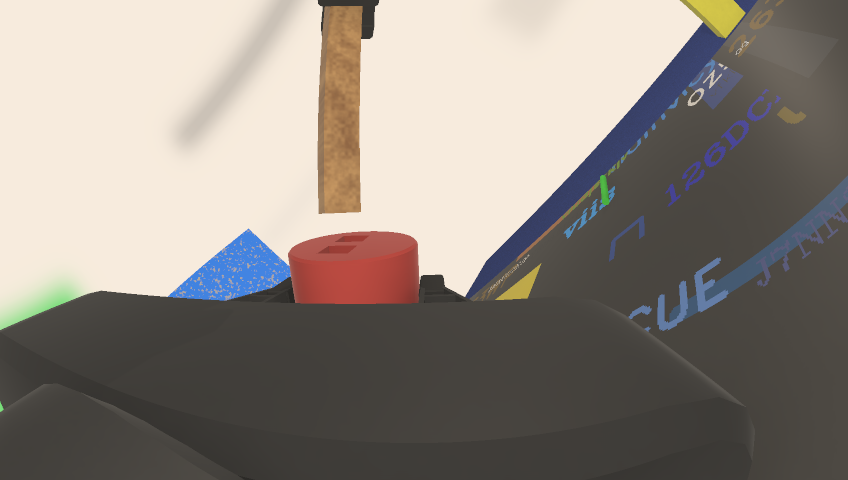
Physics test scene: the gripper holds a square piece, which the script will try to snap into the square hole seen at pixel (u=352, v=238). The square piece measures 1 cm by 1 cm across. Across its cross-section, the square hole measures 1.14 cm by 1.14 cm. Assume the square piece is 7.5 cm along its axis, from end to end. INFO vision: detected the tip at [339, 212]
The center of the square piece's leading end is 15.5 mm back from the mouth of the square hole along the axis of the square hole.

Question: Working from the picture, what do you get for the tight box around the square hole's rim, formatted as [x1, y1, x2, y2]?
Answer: [334, 235, 369, 242]

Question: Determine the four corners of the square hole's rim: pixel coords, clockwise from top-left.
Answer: [334, 242], [344, 235], [369, 235], [362, 241]

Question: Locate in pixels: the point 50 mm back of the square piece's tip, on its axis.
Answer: [340, 48]

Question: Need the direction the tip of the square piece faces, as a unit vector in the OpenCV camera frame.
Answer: [0.03, 1.00, 0.09]

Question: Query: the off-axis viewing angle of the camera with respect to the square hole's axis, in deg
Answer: 78°

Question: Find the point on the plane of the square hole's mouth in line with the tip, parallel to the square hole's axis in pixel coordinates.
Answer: [344, 266]

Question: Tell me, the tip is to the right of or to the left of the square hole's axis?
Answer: Left

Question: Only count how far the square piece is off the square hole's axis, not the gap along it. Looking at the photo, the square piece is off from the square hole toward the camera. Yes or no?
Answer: Yes

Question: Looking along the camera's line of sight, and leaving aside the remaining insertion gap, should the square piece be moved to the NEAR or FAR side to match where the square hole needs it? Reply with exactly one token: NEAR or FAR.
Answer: FAR

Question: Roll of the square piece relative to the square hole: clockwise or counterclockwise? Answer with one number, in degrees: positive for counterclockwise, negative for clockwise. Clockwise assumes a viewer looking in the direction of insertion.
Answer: 33

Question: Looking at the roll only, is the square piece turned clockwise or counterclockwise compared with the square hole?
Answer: Counterclockwise

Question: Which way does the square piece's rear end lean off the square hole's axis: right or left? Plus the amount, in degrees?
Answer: Right, 3°

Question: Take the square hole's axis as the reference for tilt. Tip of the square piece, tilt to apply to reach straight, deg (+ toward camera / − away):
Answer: -7°
